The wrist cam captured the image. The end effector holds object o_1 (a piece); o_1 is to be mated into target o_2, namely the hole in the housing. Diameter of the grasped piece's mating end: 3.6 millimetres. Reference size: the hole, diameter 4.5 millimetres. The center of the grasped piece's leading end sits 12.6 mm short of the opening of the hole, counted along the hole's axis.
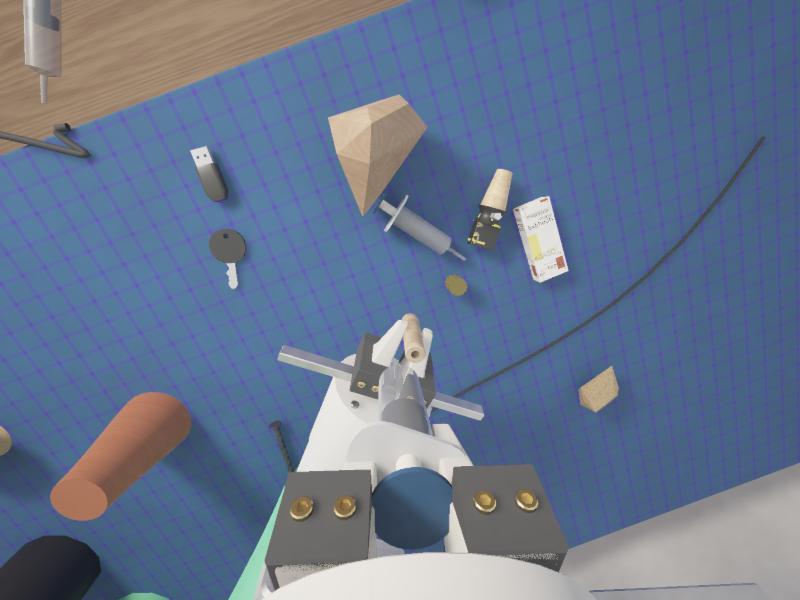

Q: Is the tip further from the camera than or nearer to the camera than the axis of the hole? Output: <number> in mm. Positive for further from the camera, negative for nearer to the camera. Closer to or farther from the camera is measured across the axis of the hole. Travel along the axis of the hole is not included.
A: -4

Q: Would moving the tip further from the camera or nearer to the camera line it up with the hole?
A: Further

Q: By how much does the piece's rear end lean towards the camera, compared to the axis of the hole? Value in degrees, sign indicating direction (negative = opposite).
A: +12

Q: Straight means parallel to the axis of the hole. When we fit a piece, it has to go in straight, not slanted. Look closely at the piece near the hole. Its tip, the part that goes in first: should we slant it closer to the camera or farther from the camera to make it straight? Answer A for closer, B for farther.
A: A

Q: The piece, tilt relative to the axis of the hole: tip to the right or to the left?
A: Left

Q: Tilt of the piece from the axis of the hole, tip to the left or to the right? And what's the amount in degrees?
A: Left, 2°

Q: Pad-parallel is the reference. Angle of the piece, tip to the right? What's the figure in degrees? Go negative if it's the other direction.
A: -1
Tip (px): (396, 365)
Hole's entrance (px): (415, 354)
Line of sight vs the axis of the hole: 32°
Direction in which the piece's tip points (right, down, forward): [-0.05, -0.19, 0.98]
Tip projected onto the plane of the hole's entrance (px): (396, 350)
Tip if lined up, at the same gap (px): (417, 369)
